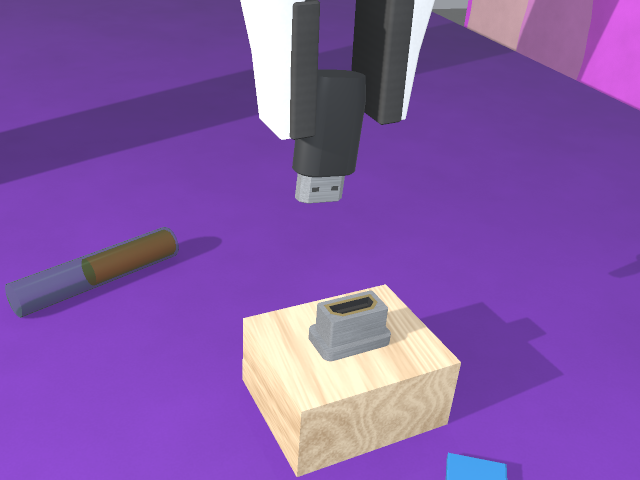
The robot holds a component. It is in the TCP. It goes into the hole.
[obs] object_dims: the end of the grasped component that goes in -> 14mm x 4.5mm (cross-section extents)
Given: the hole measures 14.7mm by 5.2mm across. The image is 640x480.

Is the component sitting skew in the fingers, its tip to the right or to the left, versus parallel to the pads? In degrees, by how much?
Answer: 7.8° left

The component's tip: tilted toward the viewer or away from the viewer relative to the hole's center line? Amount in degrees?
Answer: 5.6° toward

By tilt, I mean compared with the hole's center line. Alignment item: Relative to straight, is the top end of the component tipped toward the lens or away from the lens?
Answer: The top end is tipped 5.6° away from the lens.

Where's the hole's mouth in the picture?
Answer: (352, 305)

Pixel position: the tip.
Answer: (319, 199)

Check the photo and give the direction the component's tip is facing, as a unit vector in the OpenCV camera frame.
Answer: [-0.12, 0.90, 0.42]

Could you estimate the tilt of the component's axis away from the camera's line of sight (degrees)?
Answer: 68.3

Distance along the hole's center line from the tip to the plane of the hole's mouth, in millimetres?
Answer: 37 mm

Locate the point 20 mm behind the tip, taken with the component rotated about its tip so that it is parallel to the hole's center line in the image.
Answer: (324, 135)

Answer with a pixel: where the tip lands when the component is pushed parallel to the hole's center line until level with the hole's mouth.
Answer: (312, 302)
